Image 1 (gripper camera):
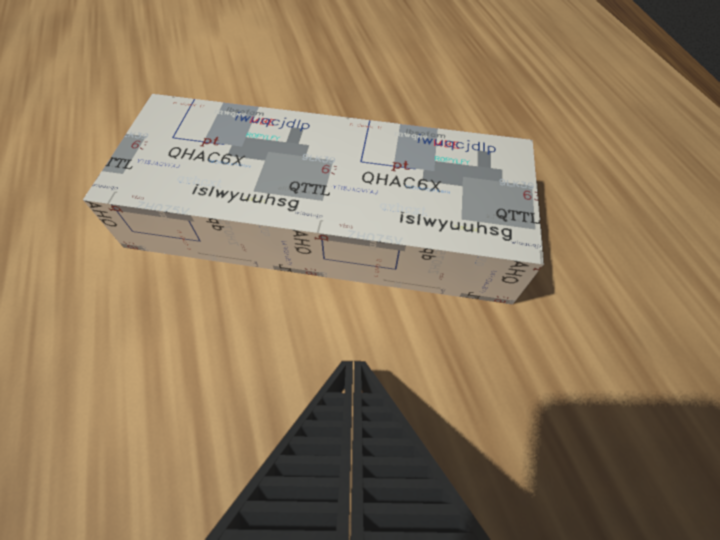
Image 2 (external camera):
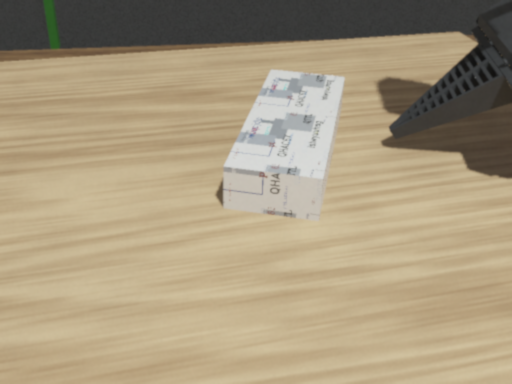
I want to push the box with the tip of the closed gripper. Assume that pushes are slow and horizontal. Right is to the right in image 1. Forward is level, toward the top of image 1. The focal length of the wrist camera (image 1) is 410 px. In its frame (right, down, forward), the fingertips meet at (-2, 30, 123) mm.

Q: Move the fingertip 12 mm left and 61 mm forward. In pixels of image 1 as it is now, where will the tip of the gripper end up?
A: (322, 210)

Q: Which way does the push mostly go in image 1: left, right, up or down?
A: up

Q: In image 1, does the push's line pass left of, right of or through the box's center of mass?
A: Through it

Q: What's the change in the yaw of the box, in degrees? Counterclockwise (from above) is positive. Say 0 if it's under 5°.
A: 0

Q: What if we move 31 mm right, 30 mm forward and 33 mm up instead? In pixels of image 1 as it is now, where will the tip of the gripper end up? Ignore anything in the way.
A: (469, 226)
